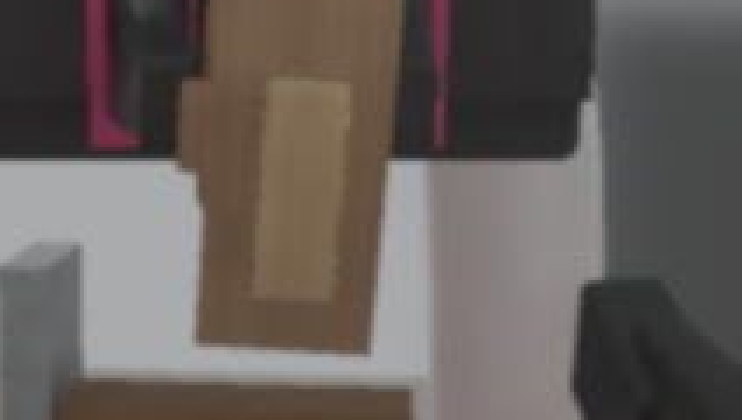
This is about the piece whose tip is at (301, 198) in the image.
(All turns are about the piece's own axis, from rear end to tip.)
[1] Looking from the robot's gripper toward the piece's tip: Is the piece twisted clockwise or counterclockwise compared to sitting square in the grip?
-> counterclockwise
